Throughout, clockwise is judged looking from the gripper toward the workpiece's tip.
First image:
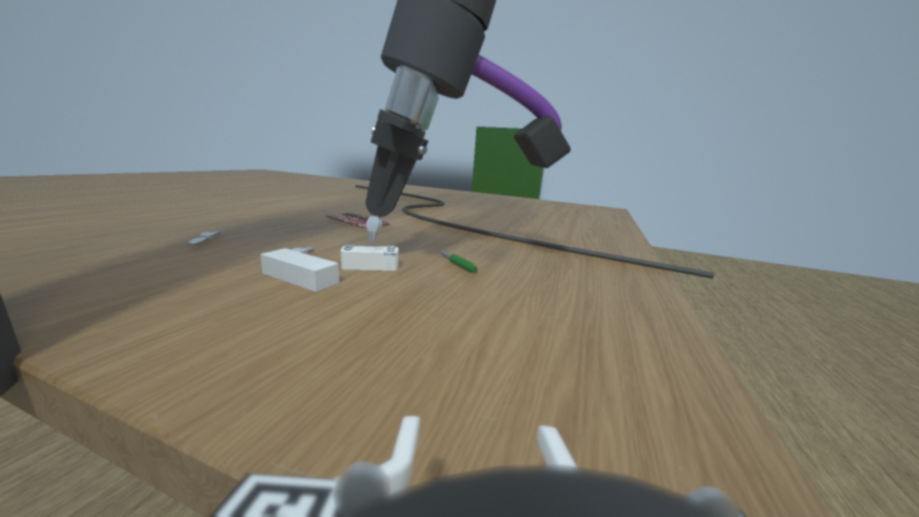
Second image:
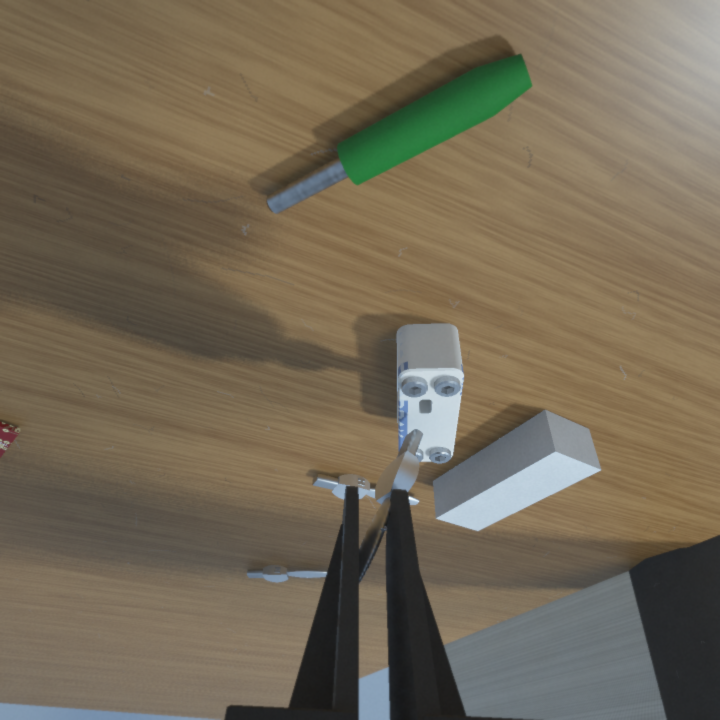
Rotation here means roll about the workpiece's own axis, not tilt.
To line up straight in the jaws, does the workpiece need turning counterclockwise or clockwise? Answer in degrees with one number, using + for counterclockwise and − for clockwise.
+24
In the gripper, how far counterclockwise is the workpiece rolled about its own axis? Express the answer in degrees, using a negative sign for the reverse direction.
-24
